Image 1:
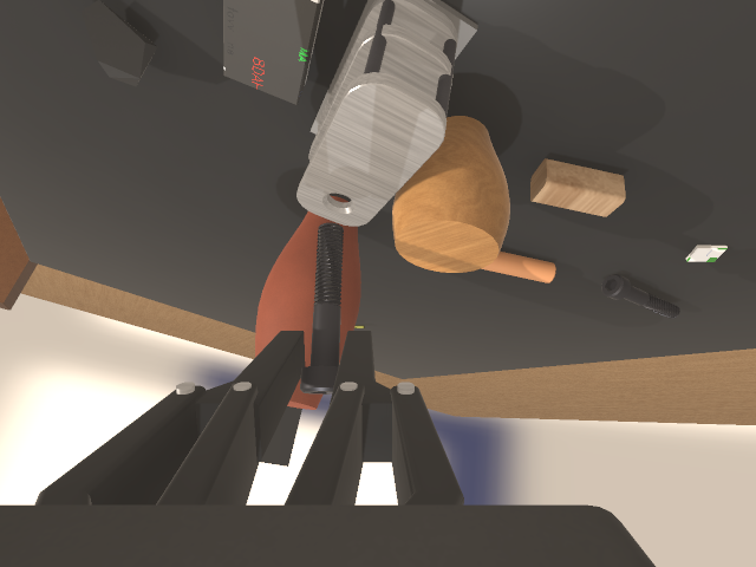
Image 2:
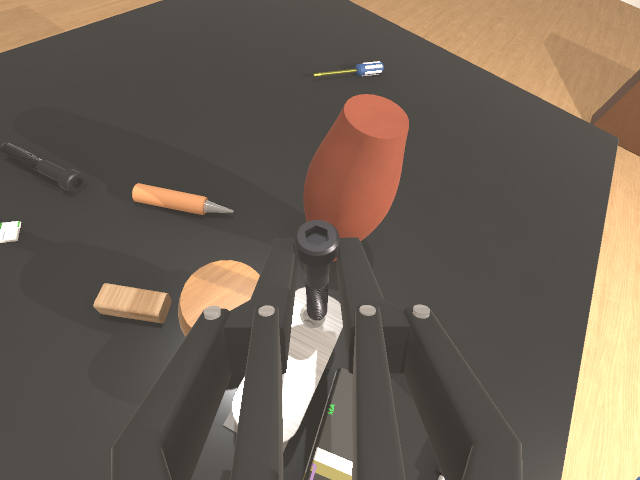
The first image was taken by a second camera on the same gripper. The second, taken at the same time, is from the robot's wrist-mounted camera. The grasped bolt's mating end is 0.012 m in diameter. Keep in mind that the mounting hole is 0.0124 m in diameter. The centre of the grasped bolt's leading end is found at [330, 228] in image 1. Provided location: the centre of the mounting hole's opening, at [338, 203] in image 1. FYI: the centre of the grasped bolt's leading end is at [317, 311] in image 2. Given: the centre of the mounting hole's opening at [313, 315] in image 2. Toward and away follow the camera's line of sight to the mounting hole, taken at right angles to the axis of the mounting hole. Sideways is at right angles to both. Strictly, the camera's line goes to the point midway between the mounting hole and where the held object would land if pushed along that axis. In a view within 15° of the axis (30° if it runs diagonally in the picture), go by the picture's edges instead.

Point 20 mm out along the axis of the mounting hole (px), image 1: [329, 239]
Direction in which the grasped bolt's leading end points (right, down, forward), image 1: [0.00, -0.94, 0.34]
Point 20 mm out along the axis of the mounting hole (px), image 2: [318, 303]
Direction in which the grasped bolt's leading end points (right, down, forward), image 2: [0.00, 0.60, 0.80]
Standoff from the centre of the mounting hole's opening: 16.3 mm
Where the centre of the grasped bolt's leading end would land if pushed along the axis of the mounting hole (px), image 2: [312, 320]
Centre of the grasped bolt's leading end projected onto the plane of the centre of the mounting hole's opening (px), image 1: [338, 199]
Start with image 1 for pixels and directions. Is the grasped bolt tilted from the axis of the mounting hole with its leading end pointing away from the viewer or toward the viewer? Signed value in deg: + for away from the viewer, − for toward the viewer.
-2
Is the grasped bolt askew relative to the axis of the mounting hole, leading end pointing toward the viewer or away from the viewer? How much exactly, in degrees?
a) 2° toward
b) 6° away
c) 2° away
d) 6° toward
a
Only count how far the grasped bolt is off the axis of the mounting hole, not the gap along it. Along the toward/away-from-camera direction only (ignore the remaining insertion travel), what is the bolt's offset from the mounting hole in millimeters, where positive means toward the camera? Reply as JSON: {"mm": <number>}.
{"mm": 3.5}
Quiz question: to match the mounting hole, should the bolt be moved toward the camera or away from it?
Away from it
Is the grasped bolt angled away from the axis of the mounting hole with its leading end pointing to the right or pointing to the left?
Left
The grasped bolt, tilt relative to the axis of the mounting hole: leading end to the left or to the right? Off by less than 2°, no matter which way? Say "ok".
Left
